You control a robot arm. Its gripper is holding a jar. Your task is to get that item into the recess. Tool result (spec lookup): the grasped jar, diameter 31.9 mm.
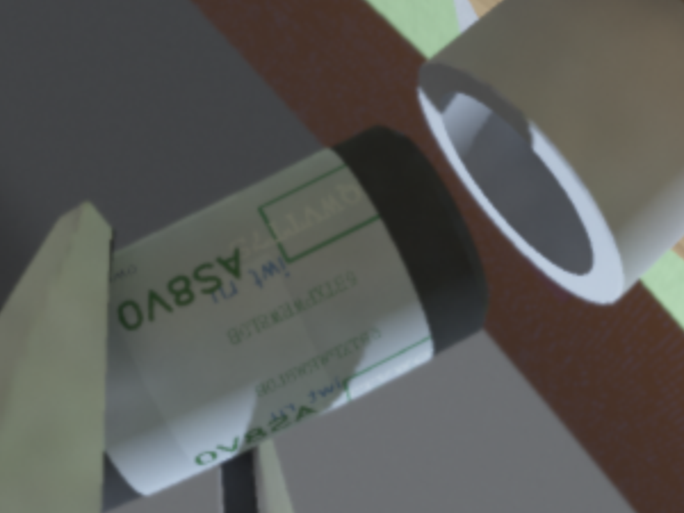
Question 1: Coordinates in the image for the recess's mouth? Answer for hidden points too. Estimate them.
(514, 185)

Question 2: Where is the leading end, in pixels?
(437, 222)

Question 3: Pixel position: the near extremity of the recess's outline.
(544, 162)

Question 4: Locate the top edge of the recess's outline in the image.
(441, 98)

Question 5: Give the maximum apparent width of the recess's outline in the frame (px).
228 px

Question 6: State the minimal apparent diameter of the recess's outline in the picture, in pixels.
68 px

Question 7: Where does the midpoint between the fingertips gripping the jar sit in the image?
(168, 319)

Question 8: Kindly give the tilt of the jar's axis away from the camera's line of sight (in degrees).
77.1°

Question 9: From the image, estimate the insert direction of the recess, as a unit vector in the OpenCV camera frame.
[0.79, -0.61, 0.02]

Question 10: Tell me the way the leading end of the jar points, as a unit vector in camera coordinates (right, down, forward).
[0.90, -0.44, -0.01]

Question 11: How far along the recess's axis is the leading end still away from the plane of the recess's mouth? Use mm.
12.7 mm

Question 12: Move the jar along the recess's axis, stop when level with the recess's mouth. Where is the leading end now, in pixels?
(505, 166)

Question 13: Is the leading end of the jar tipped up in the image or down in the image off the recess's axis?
Down

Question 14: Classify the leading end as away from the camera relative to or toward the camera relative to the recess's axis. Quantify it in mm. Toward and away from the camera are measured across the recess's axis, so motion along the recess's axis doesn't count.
Toward, 2.4 mm

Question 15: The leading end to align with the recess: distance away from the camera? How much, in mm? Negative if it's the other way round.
2.4

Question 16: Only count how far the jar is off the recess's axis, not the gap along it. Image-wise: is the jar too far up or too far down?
Too far up

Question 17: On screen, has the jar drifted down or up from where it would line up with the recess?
Up
